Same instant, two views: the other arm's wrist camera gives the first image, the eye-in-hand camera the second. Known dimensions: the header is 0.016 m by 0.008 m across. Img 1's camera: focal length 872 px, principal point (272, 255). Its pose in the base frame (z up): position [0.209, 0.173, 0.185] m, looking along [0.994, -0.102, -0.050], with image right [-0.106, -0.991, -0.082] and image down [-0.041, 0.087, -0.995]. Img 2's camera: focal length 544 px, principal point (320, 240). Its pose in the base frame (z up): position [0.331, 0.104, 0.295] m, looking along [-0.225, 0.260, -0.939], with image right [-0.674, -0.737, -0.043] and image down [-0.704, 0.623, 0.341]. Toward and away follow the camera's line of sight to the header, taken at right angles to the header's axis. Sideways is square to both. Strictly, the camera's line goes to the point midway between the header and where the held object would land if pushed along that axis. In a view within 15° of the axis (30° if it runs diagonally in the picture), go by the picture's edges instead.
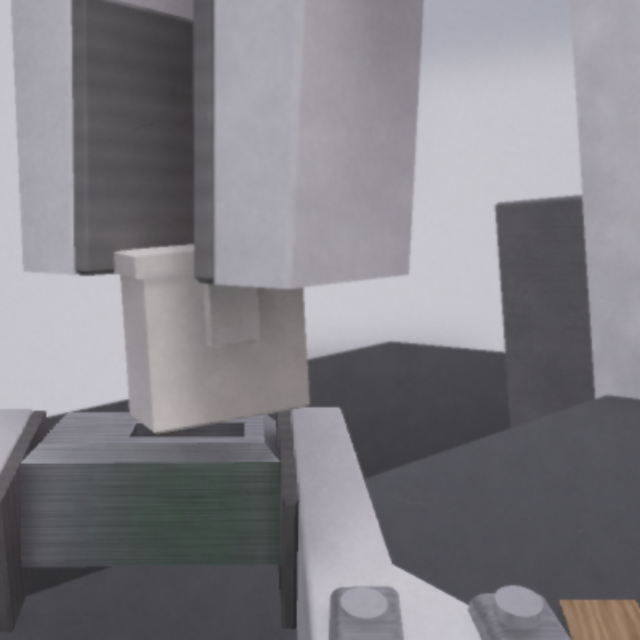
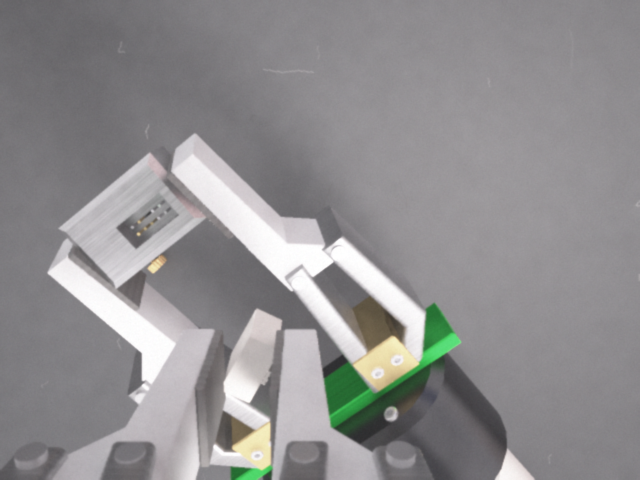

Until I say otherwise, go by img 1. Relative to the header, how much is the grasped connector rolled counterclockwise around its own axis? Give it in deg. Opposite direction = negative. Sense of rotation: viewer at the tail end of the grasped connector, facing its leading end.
+24

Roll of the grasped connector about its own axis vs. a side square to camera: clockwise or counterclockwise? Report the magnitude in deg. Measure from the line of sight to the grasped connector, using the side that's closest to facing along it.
Counterclockwise, 21 degrees

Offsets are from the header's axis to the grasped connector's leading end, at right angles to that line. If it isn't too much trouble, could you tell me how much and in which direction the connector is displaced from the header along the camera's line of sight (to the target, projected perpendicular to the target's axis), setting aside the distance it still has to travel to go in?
41.5 mm toward the camera

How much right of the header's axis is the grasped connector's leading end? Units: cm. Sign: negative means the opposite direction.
+0.35

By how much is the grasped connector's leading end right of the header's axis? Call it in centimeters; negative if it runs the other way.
+0.35

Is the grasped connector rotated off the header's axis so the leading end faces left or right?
Right

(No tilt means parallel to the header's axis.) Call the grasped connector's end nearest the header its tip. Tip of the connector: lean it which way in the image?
Left

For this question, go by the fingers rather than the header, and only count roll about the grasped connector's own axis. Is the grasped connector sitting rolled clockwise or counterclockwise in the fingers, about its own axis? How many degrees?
Clockwise, 27 degrees

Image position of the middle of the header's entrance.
(188, 429)

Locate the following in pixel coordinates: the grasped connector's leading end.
(219, 412)

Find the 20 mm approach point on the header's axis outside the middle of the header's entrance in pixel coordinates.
(188, 290)

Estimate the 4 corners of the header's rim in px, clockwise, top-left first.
(136, 423), (245, 422), (244, 436), (128, 437)

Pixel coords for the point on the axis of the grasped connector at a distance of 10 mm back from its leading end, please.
(213, 308)

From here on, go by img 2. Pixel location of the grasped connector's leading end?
(256, 336)

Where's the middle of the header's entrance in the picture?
(147, 221)

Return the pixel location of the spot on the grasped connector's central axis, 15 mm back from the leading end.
(250, 368)

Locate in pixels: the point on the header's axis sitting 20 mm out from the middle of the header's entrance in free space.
(123, 243)

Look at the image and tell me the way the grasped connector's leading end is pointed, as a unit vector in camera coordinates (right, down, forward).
[0.00, -0.35, 0.94]

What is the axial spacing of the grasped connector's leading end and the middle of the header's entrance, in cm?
1.20 cm

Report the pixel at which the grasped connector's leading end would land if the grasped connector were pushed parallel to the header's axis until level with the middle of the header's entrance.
(260, 317)

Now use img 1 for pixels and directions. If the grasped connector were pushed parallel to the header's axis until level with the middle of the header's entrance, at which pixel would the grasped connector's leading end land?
(220, 535)

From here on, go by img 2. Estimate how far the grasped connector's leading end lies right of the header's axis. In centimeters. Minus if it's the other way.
+4.01

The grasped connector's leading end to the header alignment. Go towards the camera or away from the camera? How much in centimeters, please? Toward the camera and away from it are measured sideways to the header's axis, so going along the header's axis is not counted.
Towards, 1.11 cm
